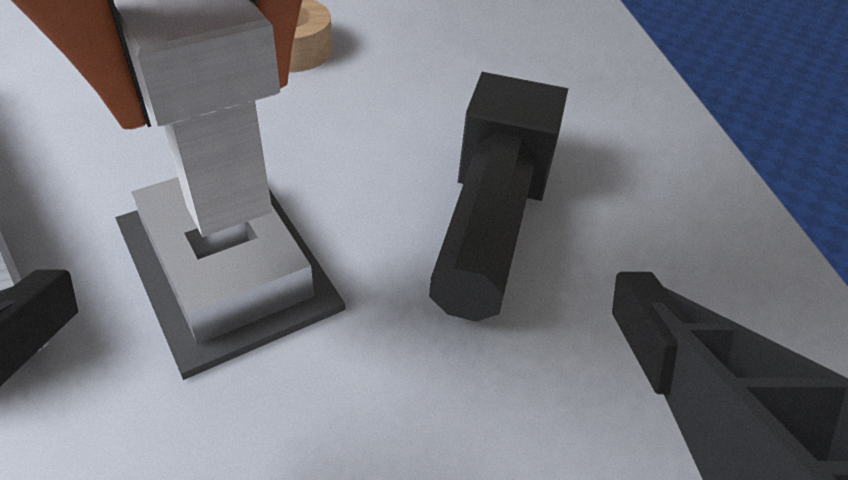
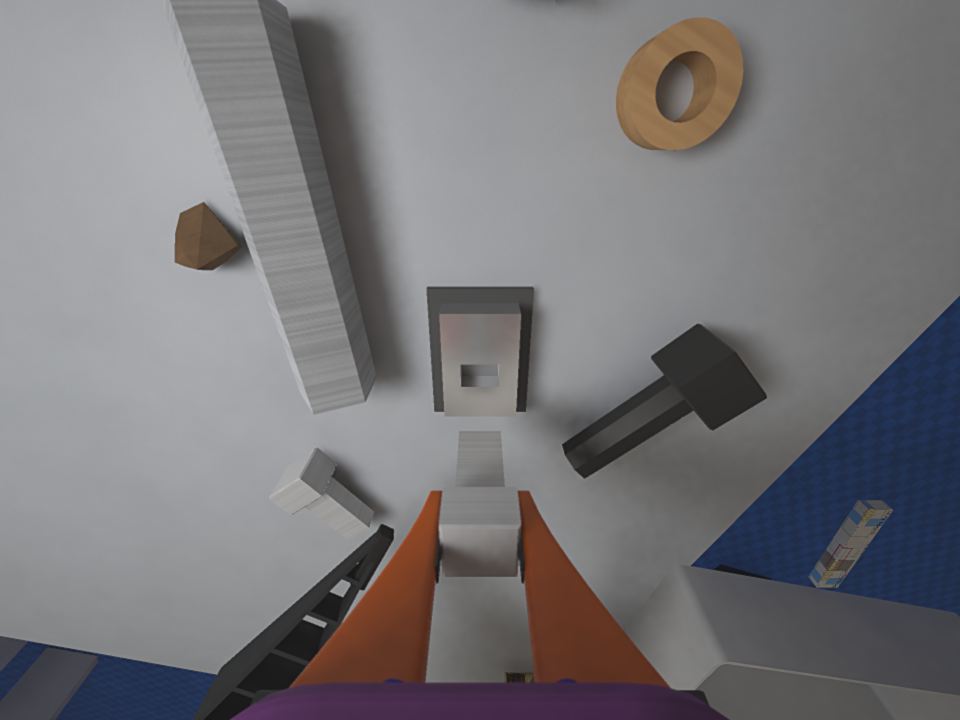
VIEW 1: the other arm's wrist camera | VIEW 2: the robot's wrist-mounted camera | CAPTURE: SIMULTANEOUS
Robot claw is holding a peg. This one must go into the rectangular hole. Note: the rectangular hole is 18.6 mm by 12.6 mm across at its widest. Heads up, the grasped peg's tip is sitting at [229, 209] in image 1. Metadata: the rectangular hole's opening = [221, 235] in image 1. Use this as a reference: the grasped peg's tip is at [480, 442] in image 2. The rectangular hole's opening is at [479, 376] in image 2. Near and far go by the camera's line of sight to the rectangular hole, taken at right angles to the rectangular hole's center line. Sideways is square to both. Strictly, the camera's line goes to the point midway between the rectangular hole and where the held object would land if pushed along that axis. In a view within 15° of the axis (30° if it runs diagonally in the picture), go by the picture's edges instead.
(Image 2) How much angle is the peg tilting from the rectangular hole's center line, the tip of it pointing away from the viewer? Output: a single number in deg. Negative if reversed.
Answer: 0
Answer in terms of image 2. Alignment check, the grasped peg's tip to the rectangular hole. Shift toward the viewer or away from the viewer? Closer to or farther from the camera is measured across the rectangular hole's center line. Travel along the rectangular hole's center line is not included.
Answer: Toward
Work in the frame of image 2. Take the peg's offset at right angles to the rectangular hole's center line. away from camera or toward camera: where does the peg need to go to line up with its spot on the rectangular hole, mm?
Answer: toward camera, 18.9 mm
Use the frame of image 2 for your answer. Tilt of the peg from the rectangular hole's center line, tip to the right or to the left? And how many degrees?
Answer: 0°
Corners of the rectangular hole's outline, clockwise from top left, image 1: [183, 232], [242, 212], [258, 237], [197, 259]
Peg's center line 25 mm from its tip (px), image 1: [212, 131]
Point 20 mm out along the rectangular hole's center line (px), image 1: [209, 186]
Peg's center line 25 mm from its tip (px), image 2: [480, 483]
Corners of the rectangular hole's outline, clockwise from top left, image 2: [460, 364], [499, 364], [498, 387], [460, 387]
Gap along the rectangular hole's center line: 26.6 mm
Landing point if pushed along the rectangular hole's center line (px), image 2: [480, 408]
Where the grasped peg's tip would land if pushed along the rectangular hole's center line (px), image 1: [244, 276]
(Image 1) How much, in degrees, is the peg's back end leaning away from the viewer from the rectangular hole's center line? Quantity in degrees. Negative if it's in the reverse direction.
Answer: 0
